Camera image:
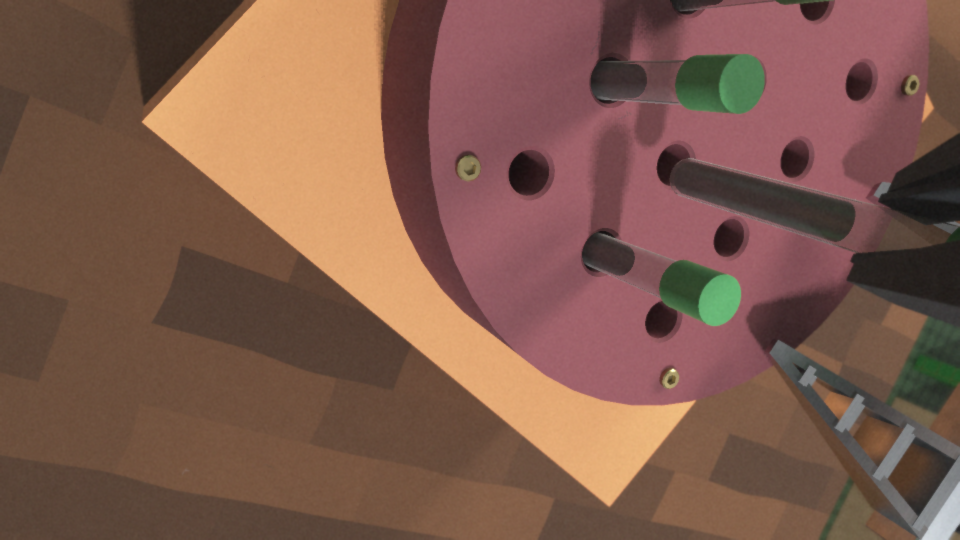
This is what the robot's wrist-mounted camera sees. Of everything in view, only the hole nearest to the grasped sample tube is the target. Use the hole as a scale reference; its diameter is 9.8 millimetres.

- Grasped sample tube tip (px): [683, 176]
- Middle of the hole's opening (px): [676, 165]
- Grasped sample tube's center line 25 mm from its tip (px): [777, 203]
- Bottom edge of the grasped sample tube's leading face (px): [678, 193]
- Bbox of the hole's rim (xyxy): [659, 144, 693, 186]
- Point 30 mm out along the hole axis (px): [775, 183]
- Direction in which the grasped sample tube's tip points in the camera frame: [-0.45, -0.31, 0.84]
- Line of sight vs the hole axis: 39.7°
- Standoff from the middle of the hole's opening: 14 mm
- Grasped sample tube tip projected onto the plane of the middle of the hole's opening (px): [644, 168]
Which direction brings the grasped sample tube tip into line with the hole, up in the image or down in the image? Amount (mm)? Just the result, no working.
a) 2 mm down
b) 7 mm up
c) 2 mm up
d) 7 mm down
c
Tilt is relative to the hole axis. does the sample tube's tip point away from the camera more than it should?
no
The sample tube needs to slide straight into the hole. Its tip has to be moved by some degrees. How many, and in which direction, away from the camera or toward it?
3.3 degrees, away from the camera.
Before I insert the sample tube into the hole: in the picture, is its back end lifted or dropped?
Dropped
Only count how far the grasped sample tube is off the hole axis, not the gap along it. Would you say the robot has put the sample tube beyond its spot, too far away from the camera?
No
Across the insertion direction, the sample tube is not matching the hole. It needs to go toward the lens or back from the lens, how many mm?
Back from the lens, 9 mm.
